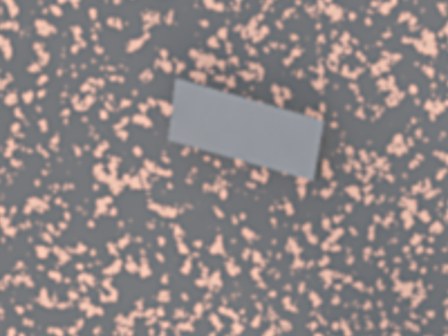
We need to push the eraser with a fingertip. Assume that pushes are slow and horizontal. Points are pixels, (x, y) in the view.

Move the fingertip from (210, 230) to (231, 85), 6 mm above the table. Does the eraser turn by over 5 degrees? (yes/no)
yes
